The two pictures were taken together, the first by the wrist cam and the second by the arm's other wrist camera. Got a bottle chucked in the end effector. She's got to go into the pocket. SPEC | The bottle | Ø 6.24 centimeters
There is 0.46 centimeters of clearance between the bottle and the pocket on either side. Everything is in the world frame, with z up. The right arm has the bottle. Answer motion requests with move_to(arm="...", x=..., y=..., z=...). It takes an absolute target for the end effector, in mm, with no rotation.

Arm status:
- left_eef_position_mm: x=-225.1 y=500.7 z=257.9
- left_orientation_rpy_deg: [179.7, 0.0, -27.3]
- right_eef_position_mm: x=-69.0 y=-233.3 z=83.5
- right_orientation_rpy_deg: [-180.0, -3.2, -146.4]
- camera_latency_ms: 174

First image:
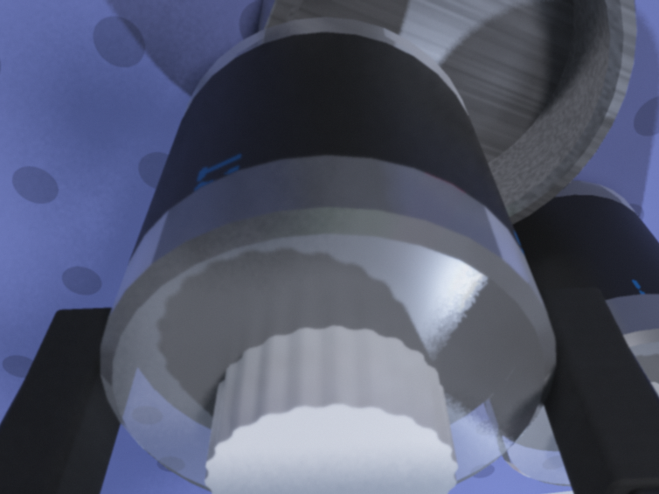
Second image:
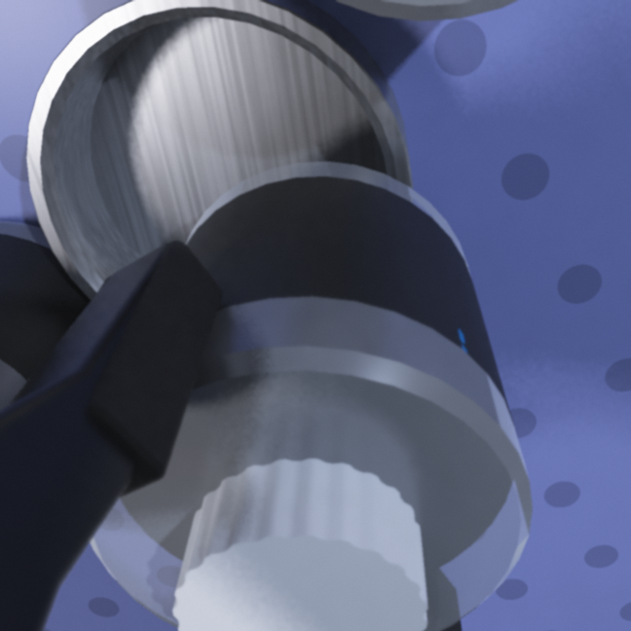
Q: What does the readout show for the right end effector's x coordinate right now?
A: -69.0
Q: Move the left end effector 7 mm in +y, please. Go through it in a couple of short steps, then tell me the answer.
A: Now at x=-225.1 y=500.7 z=257.9
Move by x=0.0 y=7.0 z=0.0
x: -225.1 + 0.0 = -225.1
y: 500.7 + 7.0 = 507.7
z: 257.9 + 0.0 = 257.9
So: move_to(arm="left", x=-225.1, y=507.7, z=257.9)
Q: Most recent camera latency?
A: 174 ms
